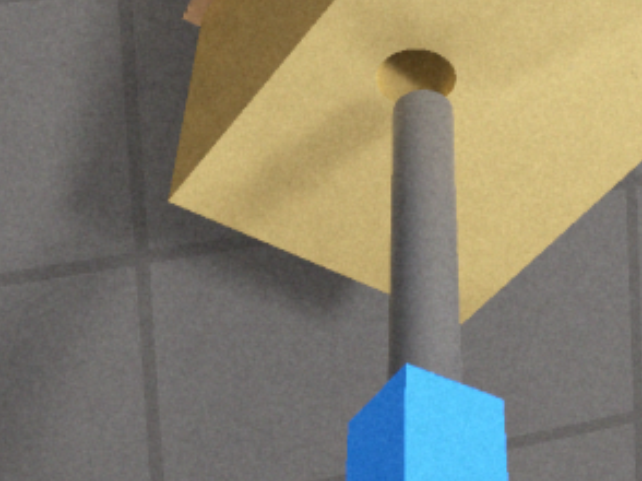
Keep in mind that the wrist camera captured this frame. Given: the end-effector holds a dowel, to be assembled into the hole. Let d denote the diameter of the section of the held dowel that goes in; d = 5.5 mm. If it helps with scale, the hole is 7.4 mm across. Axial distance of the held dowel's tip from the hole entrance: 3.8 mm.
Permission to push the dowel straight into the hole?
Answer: Yes. It's lined up and straight, so push it straight in.
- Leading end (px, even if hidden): (423, 107)
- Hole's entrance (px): (416, 78)
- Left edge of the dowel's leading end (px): (398, 108)
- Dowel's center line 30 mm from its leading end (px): (424, 394)
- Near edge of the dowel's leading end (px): (423, 90)
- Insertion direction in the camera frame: [0.00, -0.61, 0.80]
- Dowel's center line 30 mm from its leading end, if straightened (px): (423, 398)
